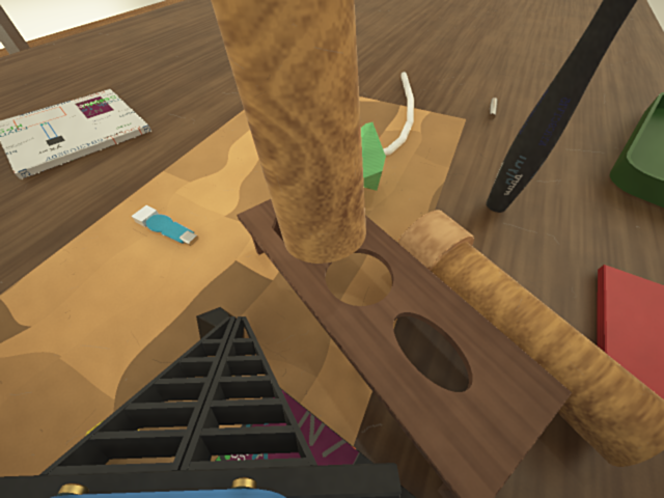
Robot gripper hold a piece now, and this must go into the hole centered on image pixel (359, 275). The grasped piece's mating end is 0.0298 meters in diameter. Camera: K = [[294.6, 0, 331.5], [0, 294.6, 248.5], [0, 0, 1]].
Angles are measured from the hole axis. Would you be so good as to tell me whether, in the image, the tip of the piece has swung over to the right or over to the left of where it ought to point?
It has swung 8° over to the right.

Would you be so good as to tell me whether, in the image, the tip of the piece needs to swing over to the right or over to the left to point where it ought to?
It needs to swing 8° over to the left.

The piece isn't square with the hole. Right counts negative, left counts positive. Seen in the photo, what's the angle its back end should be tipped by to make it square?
-8°

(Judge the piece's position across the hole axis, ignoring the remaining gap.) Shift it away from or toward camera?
Away

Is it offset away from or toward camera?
Toward

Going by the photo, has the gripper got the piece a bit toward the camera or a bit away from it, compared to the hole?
A bit toward the camera, 3 mm.

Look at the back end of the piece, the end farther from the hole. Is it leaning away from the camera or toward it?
Away

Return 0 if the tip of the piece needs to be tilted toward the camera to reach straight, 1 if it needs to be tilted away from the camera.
1

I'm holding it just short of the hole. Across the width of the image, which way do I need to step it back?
To the right.

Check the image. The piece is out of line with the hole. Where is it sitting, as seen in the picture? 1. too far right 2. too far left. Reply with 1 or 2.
2
